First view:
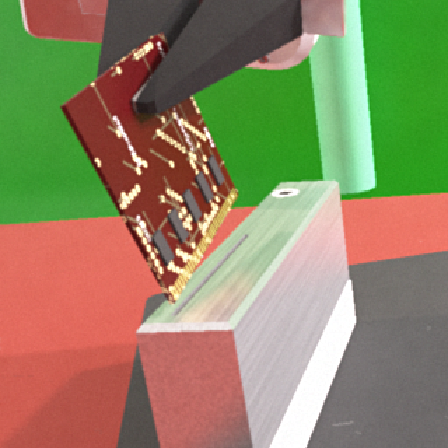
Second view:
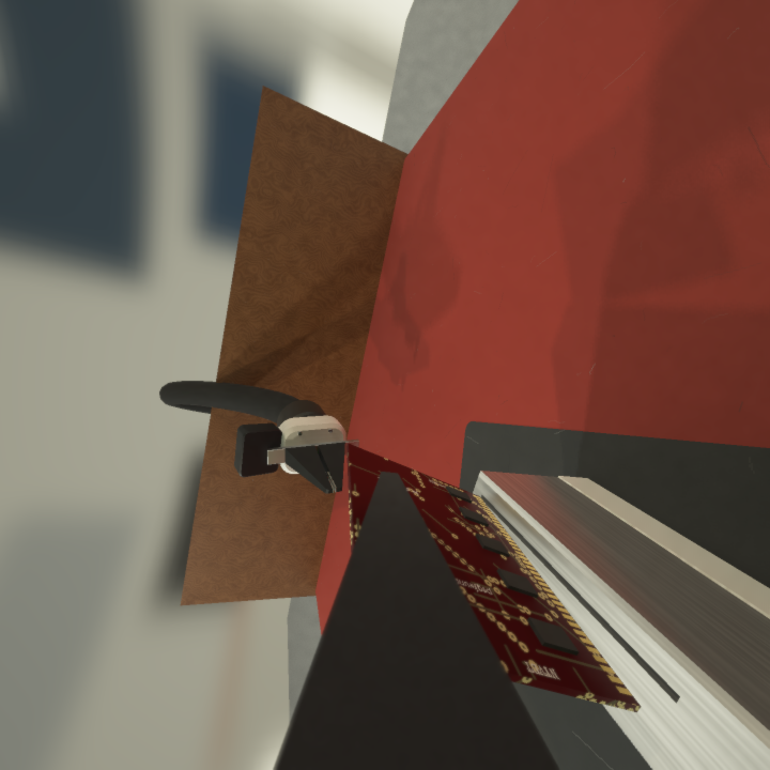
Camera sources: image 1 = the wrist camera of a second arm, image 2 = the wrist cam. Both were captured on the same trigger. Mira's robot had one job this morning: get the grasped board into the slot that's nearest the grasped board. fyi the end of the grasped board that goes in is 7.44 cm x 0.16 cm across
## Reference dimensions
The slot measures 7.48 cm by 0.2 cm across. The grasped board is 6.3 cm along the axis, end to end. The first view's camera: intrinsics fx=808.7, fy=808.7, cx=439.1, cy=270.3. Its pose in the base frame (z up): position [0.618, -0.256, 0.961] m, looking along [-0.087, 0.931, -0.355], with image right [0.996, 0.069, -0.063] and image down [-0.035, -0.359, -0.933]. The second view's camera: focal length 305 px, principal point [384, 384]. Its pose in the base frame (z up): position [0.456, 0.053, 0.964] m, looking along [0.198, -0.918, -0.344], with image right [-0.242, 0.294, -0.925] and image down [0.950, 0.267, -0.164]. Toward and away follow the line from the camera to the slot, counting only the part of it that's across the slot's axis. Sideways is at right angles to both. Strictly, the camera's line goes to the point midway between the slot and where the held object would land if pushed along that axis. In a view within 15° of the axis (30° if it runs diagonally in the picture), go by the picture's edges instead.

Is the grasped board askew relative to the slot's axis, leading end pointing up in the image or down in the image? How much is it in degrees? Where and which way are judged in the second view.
15.8° down
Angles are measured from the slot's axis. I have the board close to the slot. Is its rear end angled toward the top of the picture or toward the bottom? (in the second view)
Top
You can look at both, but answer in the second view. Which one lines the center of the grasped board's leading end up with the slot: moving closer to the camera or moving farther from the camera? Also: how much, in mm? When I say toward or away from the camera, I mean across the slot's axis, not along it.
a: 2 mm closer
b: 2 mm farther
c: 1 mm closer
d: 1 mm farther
b
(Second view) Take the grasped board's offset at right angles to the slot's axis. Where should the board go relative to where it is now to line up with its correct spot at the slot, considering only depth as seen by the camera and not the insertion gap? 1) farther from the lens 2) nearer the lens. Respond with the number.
1
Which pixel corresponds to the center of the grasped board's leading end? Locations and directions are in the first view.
[208, 243]
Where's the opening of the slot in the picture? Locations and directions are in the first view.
[215, 269]
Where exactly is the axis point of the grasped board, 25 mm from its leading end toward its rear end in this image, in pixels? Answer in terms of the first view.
[175, 177]
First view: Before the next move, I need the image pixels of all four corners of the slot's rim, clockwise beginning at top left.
[243, 235], [249, 235], [178, 313], [171, 313]
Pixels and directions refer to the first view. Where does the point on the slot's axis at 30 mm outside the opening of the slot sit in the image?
[200, 182]
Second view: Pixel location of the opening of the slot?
[546, 563]
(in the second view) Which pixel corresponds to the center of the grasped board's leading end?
[529, 564]
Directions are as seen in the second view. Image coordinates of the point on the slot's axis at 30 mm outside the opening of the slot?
[472, 567]
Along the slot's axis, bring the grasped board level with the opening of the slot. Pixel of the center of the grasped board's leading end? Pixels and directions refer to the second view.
[550, 563]
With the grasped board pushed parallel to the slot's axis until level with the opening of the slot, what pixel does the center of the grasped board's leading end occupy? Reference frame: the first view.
[212, 268]
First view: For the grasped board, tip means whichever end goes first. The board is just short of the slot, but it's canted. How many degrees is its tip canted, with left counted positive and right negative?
-15.4°
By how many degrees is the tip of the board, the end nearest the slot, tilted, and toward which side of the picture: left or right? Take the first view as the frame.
15.4° to the right
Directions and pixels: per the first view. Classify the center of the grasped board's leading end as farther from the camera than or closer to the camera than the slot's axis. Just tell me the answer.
farther
